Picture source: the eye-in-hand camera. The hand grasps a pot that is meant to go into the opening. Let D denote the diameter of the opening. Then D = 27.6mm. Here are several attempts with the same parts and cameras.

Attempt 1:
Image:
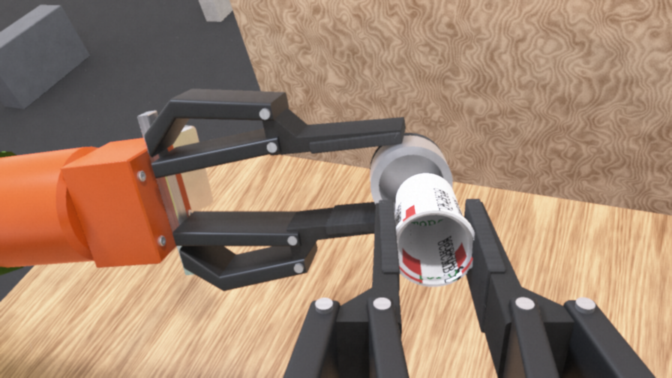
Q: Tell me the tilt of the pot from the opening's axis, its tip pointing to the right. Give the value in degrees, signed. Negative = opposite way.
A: 2

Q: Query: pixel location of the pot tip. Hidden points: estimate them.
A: (425, 200)

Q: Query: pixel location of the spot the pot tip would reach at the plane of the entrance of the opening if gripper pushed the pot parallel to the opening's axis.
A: (420, 185)

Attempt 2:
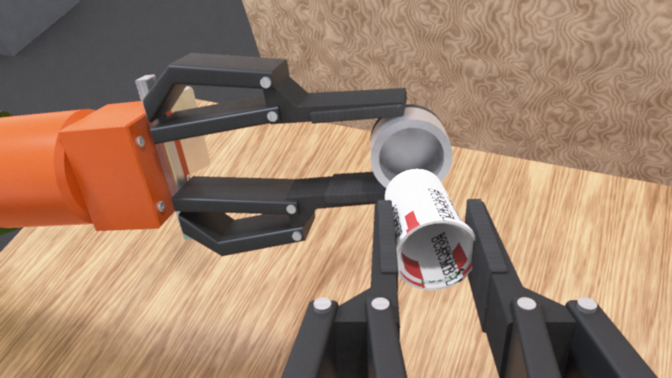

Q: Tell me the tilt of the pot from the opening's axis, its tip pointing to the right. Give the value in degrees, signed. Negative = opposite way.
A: -5

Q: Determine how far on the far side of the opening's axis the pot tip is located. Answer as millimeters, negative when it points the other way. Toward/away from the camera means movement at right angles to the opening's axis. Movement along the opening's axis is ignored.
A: 5.6

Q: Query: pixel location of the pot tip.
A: (414, 195)

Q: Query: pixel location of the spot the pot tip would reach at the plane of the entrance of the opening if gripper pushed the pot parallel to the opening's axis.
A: (409, 171)
